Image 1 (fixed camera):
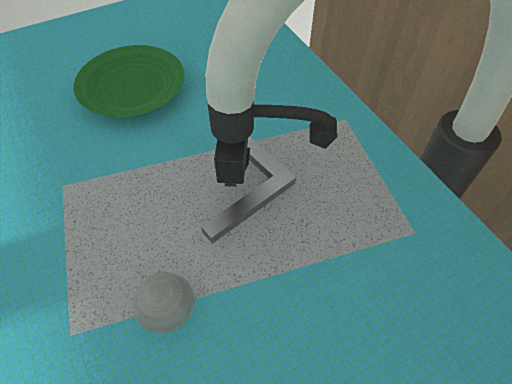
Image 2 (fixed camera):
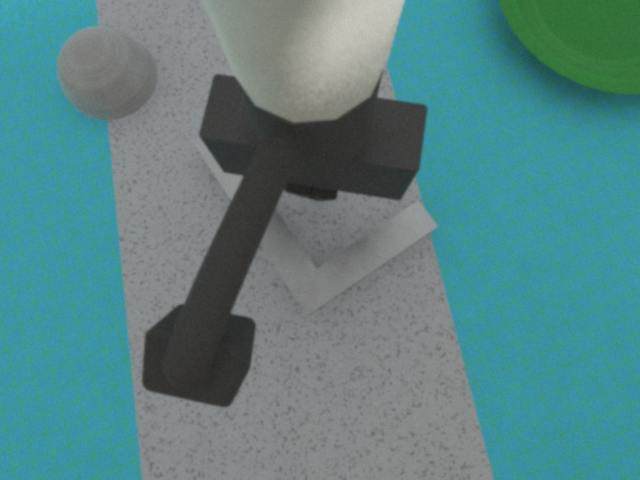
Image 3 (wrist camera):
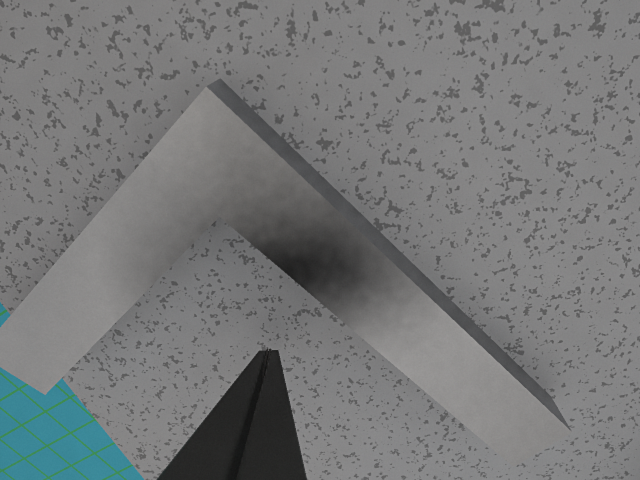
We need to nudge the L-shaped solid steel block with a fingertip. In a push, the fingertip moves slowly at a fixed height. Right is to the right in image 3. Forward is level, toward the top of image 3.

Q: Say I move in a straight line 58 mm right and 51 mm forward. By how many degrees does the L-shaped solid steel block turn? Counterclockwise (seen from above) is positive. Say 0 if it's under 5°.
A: 21
